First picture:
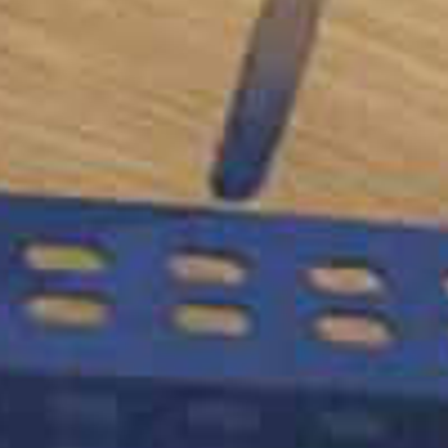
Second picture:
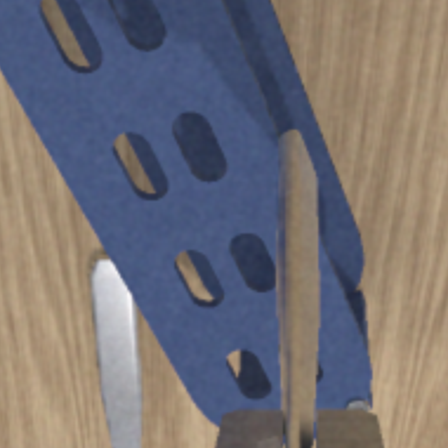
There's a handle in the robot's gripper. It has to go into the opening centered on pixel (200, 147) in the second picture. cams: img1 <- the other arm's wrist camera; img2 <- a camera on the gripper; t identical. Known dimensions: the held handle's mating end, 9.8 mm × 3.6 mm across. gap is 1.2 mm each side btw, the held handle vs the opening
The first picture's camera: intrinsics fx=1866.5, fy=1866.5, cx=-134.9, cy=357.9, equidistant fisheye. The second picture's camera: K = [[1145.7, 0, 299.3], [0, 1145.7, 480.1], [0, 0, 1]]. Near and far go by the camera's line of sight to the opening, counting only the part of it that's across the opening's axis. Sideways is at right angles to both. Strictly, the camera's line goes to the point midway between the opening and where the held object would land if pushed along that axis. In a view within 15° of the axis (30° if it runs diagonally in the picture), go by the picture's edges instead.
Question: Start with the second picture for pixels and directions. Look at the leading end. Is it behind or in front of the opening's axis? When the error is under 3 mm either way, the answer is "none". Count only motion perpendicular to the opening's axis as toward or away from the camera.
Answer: none
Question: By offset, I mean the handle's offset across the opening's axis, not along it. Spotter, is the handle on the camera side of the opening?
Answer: Yes
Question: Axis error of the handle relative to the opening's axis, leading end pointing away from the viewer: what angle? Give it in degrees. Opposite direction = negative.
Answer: 0
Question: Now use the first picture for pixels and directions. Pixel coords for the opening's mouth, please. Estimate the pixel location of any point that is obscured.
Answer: (208,264)
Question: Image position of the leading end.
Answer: (230,197)
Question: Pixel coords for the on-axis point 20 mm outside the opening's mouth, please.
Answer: (237,180)
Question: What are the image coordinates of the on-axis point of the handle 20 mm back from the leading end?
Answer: (258,111)
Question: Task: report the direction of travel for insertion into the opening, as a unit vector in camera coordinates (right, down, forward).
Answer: [-0.06, 0.58, 0.82]
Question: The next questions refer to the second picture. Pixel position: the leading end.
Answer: (297,146)
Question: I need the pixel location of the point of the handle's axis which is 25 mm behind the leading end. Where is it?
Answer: (297,243)
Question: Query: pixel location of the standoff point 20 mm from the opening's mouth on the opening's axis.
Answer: (191,223)
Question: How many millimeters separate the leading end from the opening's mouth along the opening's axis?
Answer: 0 mm
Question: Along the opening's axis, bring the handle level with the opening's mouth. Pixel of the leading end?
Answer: (297,145)
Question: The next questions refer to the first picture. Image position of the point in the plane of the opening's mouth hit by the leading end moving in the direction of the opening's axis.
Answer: (230,197)
